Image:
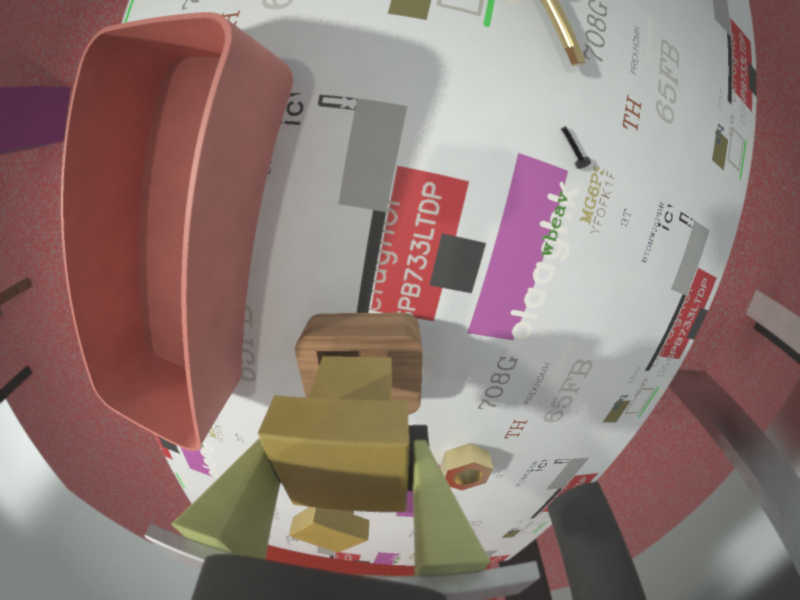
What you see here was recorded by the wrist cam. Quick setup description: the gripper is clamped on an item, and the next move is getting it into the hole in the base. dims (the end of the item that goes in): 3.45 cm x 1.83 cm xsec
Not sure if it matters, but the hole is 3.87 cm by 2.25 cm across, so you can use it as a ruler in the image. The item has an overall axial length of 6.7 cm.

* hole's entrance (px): [353, 367]
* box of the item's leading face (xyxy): [325, 356, 389, 382]
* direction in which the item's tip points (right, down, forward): [0.00, -0.43, 0.90]
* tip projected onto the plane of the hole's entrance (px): [360, 359]
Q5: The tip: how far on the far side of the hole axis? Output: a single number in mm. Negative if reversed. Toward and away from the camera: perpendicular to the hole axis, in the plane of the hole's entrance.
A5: -6.7
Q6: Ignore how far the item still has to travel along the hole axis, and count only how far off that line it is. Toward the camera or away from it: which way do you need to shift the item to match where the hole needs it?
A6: Away
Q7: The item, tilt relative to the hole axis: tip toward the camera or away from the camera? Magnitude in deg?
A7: 1.0 deg toward
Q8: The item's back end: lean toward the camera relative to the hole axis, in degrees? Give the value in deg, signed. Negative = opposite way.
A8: -1.0
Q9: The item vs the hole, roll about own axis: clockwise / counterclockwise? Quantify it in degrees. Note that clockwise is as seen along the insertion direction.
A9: 0.9 deg clockwise
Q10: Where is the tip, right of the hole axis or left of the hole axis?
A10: right
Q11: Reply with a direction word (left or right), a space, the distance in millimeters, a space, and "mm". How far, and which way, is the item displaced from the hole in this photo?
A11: right 2.9 mm
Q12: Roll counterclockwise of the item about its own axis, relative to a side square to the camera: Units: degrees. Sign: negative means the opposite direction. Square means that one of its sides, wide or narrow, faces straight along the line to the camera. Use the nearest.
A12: 12.2
